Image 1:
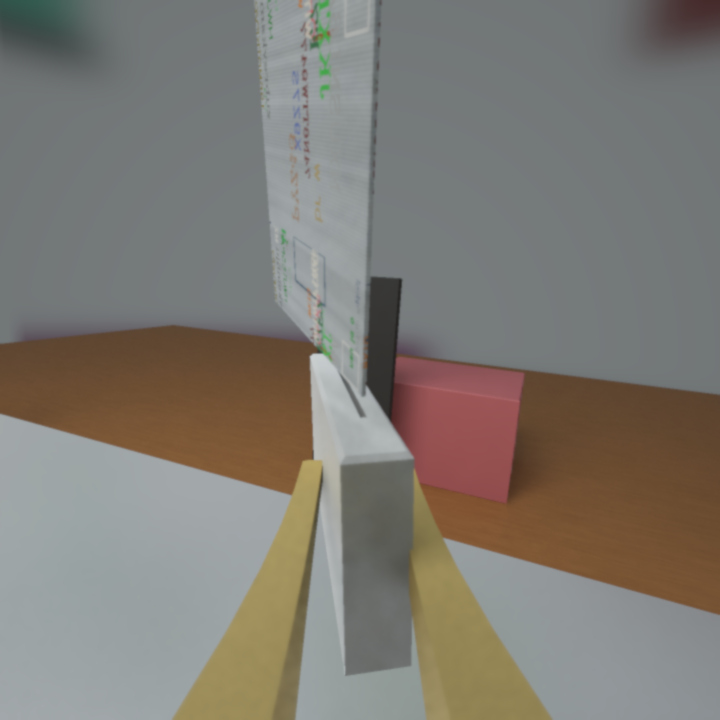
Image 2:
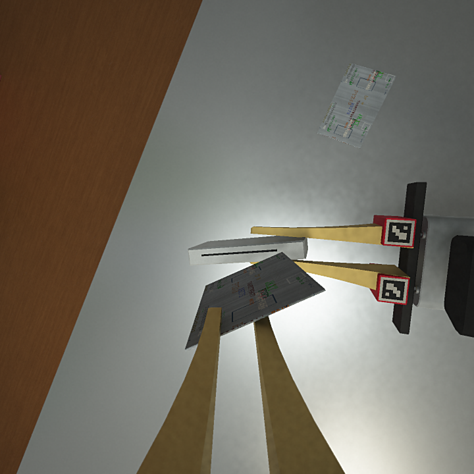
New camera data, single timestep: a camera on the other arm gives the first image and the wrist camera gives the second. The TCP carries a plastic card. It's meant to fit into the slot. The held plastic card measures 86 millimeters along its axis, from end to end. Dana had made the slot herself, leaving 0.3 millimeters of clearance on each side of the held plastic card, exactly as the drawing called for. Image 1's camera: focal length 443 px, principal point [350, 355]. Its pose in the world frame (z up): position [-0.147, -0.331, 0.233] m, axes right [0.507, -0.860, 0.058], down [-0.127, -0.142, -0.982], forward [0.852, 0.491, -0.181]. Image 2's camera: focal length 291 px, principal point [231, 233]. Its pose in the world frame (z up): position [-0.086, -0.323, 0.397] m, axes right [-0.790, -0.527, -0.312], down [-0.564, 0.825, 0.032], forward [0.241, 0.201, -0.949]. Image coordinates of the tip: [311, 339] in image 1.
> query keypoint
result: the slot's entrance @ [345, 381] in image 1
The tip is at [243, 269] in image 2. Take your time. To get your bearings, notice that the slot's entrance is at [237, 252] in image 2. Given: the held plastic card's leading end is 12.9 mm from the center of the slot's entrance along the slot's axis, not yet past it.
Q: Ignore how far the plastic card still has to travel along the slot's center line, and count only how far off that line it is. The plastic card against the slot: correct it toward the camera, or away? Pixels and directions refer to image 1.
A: away
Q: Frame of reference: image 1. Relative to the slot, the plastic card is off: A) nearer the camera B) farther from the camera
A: A
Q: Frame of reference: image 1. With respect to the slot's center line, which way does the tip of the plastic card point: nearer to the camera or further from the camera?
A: further
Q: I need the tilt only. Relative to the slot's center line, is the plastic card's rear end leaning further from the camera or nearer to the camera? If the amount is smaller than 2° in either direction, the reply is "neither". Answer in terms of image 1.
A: nearer
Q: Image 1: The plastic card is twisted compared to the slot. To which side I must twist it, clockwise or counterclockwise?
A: Clockwise
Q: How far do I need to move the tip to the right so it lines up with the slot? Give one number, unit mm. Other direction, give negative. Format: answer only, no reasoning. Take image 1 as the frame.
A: 8.2
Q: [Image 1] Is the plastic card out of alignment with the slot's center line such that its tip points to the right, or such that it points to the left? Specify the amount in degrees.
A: left, 1°
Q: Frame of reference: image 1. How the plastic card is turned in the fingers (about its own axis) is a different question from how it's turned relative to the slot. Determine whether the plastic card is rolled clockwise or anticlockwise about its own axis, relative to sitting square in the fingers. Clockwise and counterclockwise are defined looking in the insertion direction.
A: anticlockwise
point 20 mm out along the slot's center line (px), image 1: [344, 306]
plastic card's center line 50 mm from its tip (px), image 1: [304, 99]
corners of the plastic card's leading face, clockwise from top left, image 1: [276, 303], [279, 302], [362, 393], [358, 394]
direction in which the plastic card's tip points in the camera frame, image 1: [-0.02, 0.88, 0.48]
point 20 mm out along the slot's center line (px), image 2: [229, 258]
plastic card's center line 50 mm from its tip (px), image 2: [248, 291]
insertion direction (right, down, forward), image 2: [0.28, -0.11, 0.95]
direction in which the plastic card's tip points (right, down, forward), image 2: [0.00, -0.09, 1.00]
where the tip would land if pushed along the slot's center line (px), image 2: [248, 265]
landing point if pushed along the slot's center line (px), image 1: [313, 391]
